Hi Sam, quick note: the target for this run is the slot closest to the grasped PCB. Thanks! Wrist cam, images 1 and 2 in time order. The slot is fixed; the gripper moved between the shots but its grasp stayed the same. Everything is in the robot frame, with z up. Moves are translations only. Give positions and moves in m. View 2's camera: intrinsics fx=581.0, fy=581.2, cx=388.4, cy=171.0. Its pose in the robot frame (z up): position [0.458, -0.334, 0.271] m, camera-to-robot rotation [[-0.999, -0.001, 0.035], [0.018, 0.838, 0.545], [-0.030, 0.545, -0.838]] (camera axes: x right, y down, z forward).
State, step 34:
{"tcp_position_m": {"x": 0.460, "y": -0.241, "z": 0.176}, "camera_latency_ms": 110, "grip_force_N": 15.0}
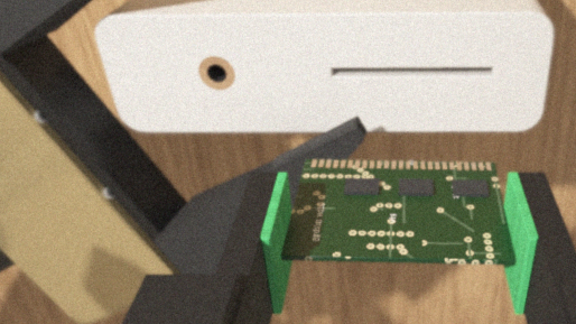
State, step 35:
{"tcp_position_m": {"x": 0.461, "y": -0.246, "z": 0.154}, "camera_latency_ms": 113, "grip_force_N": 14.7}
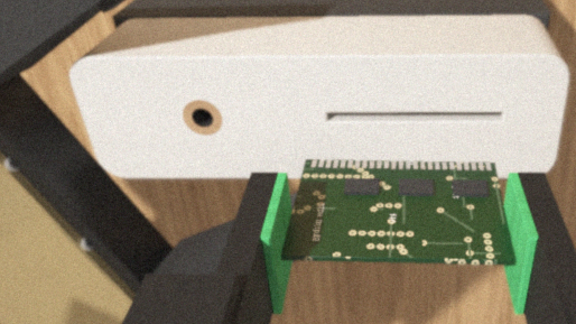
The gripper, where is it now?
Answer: {"x": 0.461, "y": -0.246, "z": 0.154}

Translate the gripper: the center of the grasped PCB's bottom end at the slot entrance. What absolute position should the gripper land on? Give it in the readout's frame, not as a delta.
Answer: {"x": 0.457, "y": -0.249, "z": 0.132}

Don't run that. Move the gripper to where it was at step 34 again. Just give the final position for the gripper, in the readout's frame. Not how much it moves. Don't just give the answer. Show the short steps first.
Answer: Now at {"x": 0.461, "y": -0.246, "z": 0.154}
Move by {"x": -0.001, "y": 0.005, "z": 0.022}
x: 0.461 - 0.001 = 0.460
y: -0.246 + 0.005 = -0.241
z: 0.154 + 0.022 = 0.176
Final answer: {"x": 0.460, "y": -0.241, "z": 0.176}

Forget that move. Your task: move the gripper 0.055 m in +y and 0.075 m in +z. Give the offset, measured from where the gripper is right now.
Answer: {"x": 0.000, "y": 0.055, "z": 0.075}
